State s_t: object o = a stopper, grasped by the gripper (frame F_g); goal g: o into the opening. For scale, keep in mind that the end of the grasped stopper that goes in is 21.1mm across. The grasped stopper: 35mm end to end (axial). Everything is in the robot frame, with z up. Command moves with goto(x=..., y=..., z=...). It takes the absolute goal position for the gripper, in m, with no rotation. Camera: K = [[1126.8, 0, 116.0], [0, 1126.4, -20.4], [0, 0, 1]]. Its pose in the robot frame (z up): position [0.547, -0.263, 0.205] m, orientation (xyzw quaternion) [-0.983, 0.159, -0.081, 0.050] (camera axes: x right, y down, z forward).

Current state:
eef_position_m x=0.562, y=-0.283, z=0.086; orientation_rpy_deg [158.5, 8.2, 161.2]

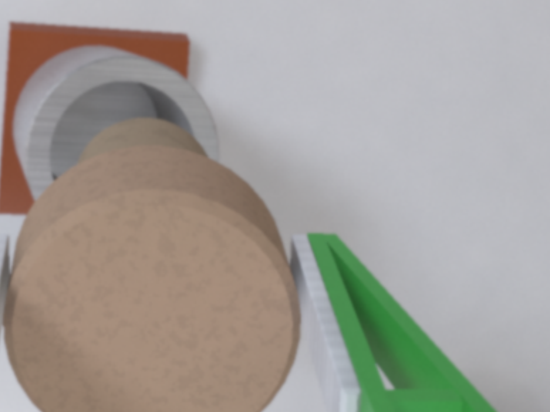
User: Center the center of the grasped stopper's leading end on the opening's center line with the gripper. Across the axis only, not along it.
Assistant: goto(x=0.563, y=-0.283, z=0.086)
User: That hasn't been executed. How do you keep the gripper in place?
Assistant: goto(x=0.562, y=-0.283, z=0.086)
